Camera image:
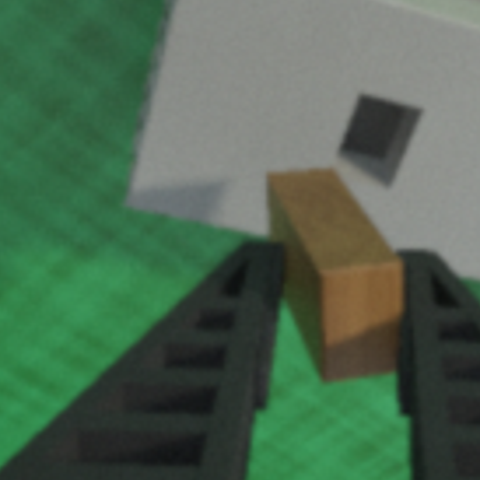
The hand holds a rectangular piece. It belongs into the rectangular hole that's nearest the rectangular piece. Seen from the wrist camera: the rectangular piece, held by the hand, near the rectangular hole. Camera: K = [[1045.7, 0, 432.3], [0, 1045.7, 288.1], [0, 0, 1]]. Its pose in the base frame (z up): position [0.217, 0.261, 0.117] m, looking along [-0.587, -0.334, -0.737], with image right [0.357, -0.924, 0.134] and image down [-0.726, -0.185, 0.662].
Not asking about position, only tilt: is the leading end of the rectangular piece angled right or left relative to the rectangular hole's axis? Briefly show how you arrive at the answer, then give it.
Leading end at (300, 217)
30 mm back along its center line: (360, 322)
If it were straight, that would be at (311, 388)
The difference has a component of 56.2 px right
At about 9.48 px/mm, that's 56.2 / 9.48 = 5.9 mm
Its tail end leans asin(5.9 / 30) = 11° that way, so its leading end points left
Answer: left
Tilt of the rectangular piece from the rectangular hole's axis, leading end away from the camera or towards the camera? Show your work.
Leading end at (300, 217)
30 mm back along its center line: (360, 322)
If it were straight, that would be at (311, 388)
The difference has a component of 49.1 px towards the camera
At about 6.64 px/mm, that's 49.1 / 6.64 = 7.4 mm
Its tail end leans asin(7.4 / 30) = 14° that way, so its leading end points away from the camera
Answer: away
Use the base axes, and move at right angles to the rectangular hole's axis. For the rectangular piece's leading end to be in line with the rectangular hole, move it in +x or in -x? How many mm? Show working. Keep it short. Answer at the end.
Move right ≈ 10.9 mm, along [0.39, -0.92, 0.00]
Move away from the camera ≈ -3.4 mm, along [-0.92, -0.39, 0.00]
x: 10.9 × 0.39 + -3.4 × -0.92 = 7.4 mm
Answer: +x, 7.4 mm
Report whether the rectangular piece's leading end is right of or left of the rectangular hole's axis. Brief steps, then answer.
Leading end at (300, 217), rectangular hole at (375, 143)
Gap along the axis ≈ 10.1 mm
Pushed straight in, it lands at (297, 172)
Its miss has a component of 80.9 px left
Scale that way ≈ 7.42 px/mm
Offset = 80.9 / 7.42 = 10.9 mm
Answer: left
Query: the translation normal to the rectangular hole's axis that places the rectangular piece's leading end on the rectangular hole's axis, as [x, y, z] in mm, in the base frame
[7.4, -8.7, 0.0]
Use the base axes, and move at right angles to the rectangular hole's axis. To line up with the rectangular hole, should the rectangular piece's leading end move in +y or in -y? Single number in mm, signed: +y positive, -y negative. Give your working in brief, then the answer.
Move right ≈ 10.9 mm, along [0.39, -0.92, 0.00]
Move away from the camera ≈ -3.4 mm, along [-0.92, -0.39, 0.00]
y: 10.9 × -0.92 + -3.4 × -0.39 = -8.7 mm
Answer: -8.7
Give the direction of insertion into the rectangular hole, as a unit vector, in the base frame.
[0.00, 0.00, -1.00]
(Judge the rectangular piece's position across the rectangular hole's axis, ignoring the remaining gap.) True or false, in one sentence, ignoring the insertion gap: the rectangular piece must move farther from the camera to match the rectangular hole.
False, it must not move farther from the camera.
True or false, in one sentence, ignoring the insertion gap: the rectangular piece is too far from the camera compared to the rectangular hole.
True, it is too far from the camera.
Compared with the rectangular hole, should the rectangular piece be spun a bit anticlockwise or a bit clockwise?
clockwise
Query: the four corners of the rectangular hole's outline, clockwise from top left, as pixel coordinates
(359, 92), (424, 109), (389, 189), (328, 175)
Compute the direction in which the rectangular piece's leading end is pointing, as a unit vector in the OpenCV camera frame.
[-0.31, -0.42, 0.85]
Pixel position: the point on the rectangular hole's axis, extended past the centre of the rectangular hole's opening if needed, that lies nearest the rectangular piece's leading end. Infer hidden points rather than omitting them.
(382, 187)
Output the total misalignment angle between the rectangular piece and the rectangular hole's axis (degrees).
18 degrees
